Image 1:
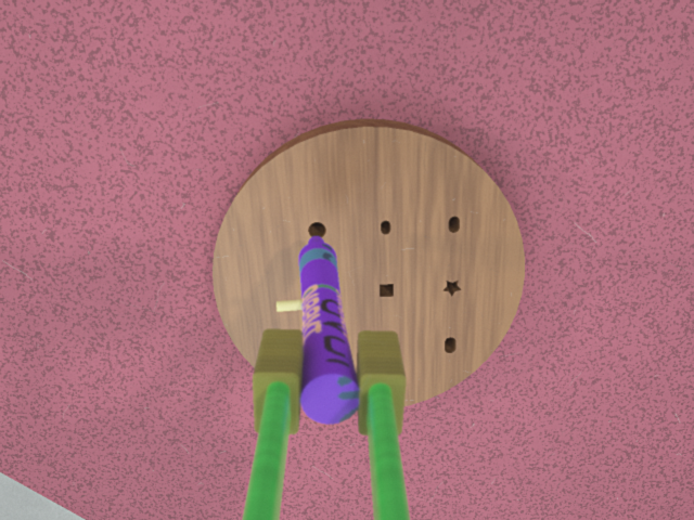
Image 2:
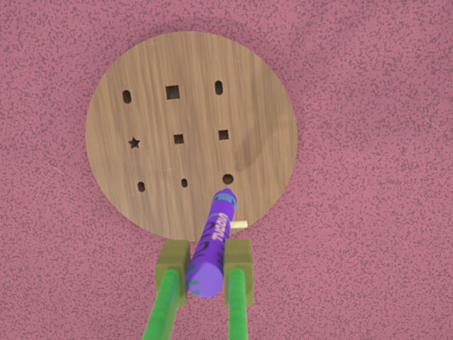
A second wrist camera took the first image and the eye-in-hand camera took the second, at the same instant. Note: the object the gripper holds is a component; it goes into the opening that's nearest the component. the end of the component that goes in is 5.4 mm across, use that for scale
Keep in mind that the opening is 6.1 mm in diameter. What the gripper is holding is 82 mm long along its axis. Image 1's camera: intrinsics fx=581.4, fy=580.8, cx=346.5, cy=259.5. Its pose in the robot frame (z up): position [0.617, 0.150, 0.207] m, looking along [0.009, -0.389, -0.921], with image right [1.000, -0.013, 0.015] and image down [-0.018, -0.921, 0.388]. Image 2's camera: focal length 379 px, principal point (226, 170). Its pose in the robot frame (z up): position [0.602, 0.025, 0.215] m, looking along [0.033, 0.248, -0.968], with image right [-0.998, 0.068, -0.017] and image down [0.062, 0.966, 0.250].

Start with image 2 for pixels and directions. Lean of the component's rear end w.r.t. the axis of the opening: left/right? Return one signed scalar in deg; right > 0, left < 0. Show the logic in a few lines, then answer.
Tip at (227, 192)
50 mm back along its center line: (215, 234)
If it were straight, that would be at (225, 234)
The difference has a component of 9.1 px left
At about 2.69 px/mm, that's 9.1 / 2.69 = 3.4 mm
Its rear end leans asin(3.4 / 50) = 4° that way, so its tip points right
So: -4
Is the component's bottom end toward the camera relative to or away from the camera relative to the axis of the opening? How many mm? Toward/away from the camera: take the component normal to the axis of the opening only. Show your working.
Image 2: tip at (227, 192), opening at (227, 179)
Image 1: tip at (316, 243), opening at (317, 230)
Let g be the gap along the axis, d the offset away from image 2's camera, and s the offset to the right in image 2
s ≈ -0.1 mm
In image 2 it looks 6.8 mm out along the axis: 0.27 g + 0.96 d = 6.8
In image 1 it looks 4.2 mm out along the axis: 0.34 g - 0.94 d + 0.01 s = 4.2
Solving: g = 18.0 mm, d = 2.0 mm
So: 2.0 mm away
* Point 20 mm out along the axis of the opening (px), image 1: (315, 252)
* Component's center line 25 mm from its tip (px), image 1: (319, 276)
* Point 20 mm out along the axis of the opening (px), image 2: (227, 190)
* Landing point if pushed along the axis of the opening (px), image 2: (227, 182)
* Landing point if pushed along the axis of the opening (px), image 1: (317, 225)
